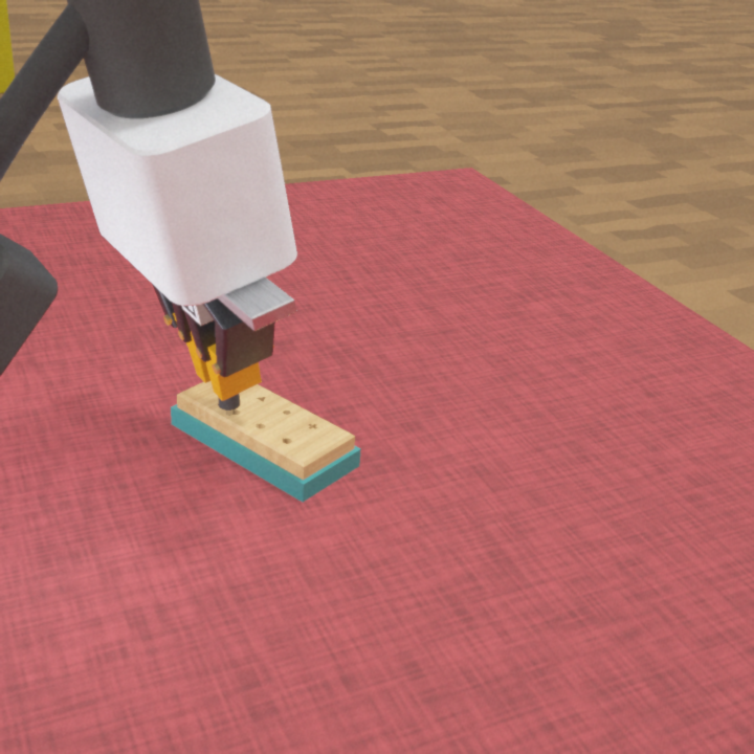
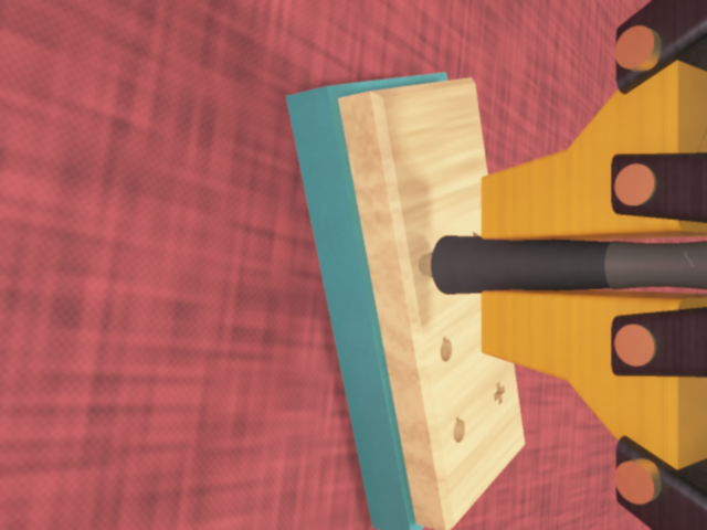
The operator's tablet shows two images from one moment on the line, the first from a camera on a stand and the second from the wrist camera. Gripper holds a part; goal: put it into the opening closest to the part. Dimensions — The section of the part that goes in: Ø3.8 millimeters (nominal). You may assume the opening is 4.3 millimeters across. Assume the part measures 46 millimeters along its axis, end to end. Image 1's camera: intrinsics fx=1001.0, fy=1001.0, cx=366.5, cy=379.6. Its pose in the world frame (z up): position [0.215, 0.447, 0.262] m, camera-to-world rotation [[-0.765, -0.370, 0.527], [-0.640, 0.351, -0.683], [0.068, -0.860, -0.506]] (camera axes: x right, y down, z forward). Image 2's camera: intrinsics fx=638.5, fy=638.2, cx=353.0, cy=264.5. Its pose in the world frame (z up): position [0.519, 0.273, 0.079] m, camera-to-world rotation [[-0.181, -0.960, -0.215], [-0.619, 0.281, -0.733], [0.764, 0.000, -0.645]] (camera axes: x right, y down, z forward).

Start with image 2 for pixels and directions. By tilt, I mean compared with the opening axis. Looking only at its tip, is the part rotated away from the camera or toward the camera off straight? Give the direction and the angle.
Away from the camera, 3°

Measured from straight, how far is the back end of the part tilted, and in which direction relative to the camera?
3°, toward the camera

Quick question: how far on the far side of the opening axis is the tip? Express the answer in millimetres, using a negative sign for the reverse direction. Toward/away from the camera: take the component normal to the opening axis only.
-3
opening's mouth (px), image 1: (235, 412)
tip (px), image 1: (229, 413)
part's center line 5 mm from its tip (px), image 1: (229, 403)
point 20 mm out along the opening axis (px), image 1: (235, 373)
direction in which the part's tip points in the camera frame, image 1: [-0.03, 0.85, 0.53]
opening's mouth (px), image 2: (432, 265)
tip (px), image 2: (424, 264)
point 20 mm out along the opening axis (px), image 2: (541, 265)
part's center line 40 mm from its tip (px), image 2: (674, 265)
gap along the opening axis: 0 mm
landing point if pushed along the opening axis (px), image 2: (423, 264)
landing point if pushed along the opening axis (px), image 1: (229, 413)
